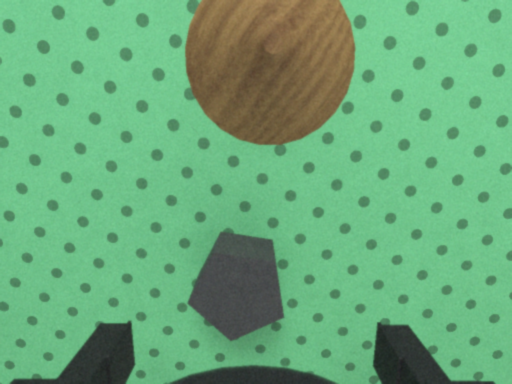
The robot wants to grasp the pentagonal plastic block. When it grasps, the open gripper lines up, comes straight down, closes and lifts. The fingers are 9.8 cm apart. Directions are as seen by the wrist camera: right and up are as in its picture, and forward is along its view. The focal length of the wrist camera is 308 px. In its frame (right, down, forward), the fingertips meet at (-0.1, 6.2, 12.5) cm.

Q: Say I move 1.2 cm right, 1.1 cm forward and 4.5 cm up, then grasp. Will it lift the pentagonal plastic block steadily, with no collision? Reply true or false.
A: false

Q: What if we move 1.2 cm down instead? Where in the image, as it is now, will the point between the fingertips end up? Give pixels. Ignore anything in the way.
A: (254, 372)
